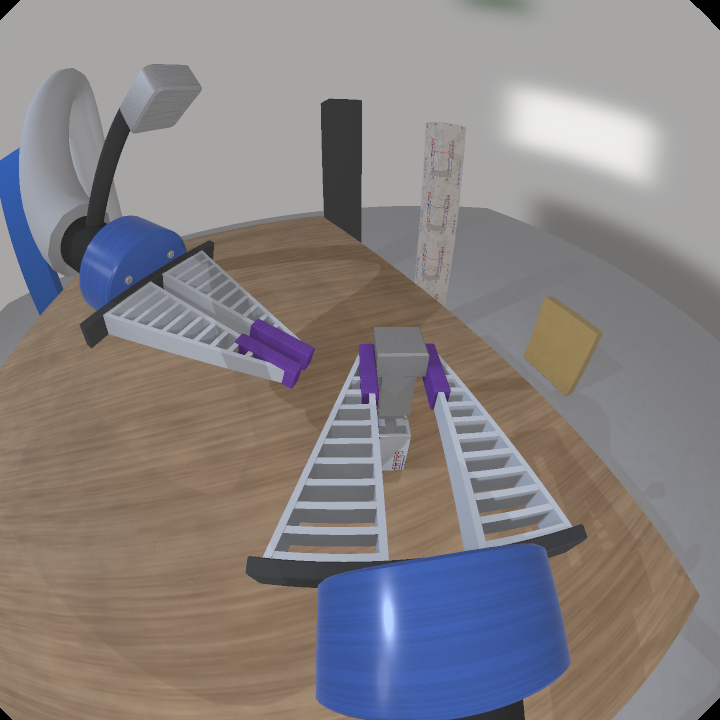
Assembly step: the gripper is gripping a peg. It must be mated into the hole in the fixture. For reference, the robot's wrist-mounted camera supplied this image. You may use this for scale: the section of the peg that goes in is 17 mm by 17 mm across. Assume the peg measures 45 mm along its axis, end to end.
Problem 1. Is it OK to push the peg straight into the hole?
Yes. It's lined up and straight, so guide it straight in.
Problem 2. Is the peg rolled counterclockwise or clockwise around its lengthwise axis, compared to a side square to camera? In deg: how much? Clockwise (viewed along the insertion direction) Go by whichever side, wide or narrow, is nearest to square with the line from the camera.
Counterclockwise, 11.1 degrees
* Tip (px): [392, 404]
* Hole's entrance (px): [390, 421]
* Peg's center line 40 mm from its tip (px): [399, 348]
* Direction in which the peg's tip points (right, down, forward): [0.00, 0.77, 0.64]
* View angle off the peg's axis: 43.3 degrees
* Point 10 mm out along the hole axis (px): [392, 410]
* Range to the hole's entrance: 18.8 cm
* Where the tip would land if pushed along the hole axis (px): [390, 421]
